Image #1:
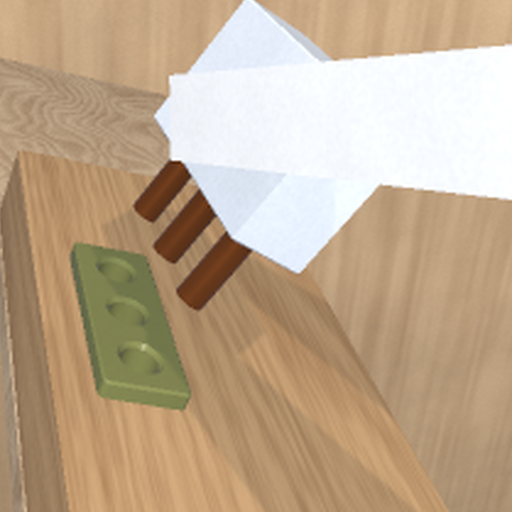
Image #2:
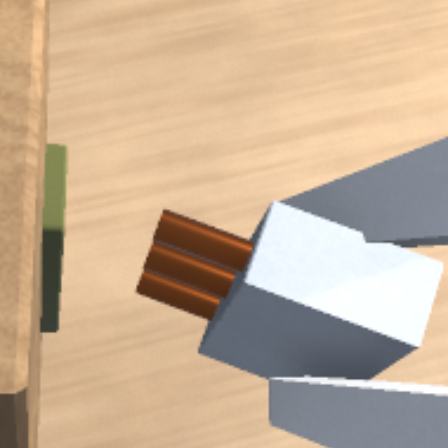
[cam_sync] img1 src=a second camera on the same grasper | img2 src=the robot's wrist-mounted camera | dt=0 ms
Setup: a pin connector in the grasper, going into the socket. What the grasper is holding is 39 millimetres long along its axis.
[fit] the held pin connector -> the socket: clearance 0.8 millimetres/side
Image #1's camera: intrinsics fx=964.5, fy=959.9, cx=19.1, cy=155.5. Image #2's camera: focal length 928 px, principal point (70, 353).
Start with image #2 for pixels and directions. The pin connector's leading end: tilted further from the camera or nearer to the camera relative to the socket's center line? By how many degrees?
7.0° further
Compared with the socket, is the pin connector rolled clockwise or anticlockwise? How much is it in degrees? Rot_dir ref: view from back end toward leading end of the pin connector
5.7° anticlockwise
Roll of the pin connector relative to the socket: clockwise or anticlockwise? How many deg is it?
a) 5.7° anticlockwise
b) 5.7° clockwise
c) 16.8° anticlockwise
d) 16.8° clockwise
a
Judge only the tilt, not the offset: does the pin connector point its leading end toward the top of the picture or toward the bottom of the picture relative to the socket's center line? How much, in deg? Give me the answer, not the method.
18.0° up
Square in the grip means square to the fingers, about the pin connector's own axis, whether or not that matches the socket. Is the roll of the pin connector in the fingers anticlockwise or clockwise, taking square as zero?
Clockwise
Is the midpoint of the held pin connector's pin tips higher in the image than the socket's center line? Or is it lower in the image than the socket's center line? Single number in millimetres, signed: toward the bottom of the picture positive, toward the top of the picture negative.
0.3
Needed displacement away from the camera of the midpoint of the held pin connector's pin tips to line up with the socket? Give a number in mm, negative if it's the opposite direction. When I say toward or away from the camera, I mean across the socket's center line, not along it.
2.5
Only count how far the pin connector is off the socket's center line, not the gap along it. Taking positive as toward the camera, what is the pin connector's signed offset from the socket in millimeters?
+2.5 mm
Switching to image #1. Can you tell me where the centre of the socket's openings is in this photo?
(128, 310)
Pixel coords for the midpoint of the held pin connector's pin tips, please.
(164, 253)
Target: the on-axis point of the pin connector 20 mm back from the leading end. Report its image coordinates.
(244, 158)
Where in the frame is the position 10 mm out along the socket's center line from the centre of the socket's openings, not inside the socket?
(147, 262)
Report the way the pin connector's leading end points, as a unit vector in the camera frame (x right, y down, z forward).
[-0.56, 0.76, 0.32]
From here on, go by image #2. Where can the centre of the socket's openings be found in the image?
(62, 248)
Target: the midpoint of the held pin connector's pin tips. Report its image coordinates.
(148, 254)
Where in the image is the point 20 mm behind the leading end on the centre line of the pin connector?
(268, 298)
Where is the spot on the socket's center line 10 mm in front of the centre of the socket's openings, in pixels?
(124, 250)
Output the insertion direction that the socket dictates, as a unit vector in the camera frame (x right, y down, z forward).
[-1.00, -0.04, -0.02]
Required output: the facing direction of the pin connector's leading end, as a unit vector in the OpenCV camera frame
[-0.93, -0.36, 0.06]
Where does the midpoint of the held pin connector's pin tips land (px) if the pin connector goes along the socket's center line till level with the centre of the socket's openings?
(62, 250)
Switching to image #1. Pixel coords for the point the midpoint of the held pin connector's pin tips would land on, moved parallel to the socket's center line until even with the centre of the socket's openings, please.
(138, 319)
